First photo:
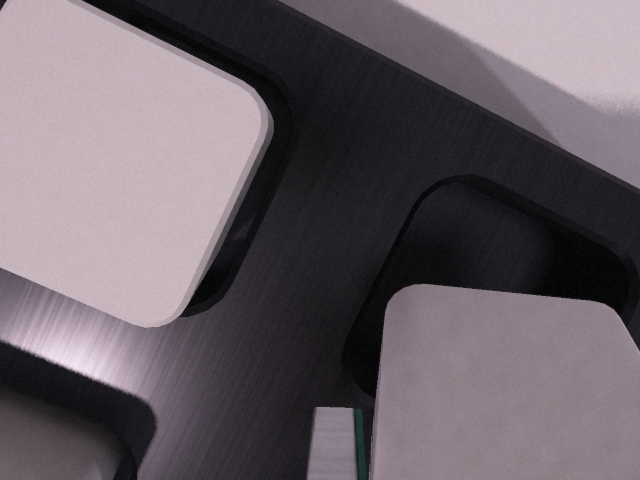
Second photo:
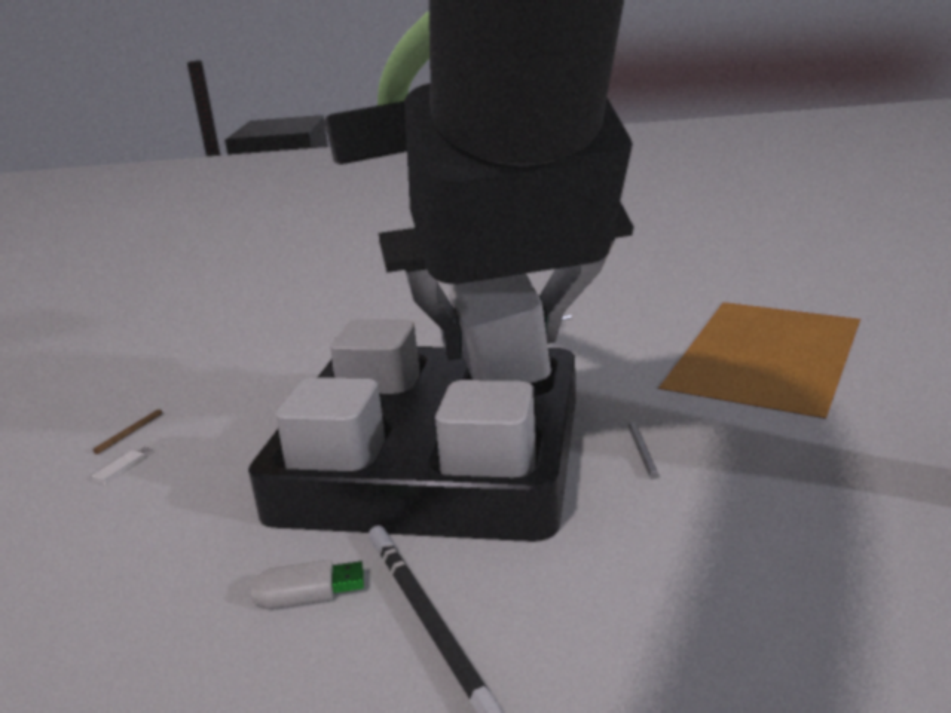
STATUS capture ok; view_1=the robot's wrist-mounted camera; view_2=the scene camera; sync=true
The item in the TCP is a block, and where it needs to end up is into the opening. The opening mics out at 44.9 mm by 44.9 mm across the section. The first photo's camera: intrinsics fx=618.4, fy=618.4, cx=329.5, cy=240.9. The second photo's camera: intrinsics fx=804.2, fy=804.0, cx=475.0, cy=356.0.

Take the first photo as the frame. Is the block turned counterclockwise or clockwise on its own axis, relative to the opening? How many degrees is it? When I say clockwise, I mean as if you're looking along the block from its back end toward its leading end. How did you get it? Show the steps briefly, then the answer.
Across its leading end, its midline runs from (383, 372) to (594, 396)
Matched to the opening, that would run from (395, 340) to (577, 426)
So it's rolled about 23° counterclockwise
Answer: Counterclockwise, 23 deg
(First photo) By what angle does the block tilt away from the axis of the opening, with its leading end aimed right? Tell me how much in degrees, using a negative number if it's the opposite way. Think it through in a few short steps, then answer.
Leading end at (487, 384)
20 mm back along its center line: (504, 473)
If it were straight, that would be at (533, 439)
The difference has a component of 24.3 px left
At about 6.9 px/mm, that's 24.3 / 6.9 = 3.5 mm
Its back end leans asin(3.5 / 20) = 10° that way, so its leading end points right
Answer: +10
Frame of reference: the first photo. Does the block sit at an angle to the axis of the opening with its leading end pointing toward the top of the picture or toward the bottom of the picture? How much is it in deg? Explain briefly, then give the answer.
Leading end at (487, 384)
20 mm back along its center line: (504, 473)
If it were straight, that would be at (533, 439)
The difference has a component of 36.6 px toward the bottom of the picture
At about 6.57 px/mm, that's 36.6 / 6.57 = 5.6 mm
Its back end leans asin(5.6 / 20) = 16° that way, so its leading end points toward the top of the picture
Answer: Up, 16 deg
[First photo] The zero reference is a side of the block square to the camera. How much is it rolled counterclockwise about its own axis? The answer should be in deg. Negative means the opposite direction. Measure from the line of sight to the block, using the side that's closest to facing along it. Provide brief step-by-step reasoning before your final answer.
Across its leading end, its midline runs from (383, 372) to (594, 396)
Square to the camera, that would run from (385, 397) to (597, 369)
So it's rolled about 18° clockwise
Answer: -18
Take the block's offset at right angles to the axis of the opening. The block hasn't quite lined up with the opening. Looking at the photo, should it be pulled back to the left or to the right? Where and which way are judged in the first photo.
It should be pulled back to the right.
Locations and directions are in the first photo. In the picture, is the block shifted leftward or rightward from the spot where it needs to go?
It's shifted leftward.
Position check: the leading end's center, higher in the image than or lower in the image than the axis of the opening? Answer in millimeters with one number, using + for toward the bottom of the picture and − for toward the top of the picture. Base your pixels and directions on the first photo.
+7.2
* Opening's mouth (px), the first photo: (491, 325)
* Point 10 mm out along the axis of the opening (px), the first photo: (511, 343)
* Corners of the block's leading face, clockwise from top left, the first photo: (393, 282), (622, 306), (571, 473), (374, 449)
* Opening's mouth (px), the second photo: (509, 374)
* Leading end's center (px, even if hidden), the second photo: (506, 363)
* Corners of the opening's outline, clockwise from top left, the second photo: (474, 355), (556, 356), (549, 395), (458, 393)
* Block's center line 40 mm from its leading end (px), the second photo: (495, 302)
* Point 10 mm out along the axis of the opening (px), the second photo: (508, 356)
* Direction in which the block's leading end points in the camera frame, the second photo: [0.16, 0.72, 0.68]
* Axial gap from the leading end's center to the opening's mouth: 10.1 mm
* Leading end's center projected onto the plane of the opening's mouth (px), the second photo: (507, 381)
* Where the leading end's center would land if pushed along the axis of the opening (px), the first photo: (470, 363)
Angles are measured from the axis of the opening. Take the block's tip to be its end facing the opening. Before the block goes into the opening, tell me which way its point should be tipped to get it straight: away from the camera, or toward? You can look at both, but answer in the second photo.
Toward
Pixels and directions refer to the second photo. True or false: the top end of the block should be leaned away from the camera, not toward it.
True
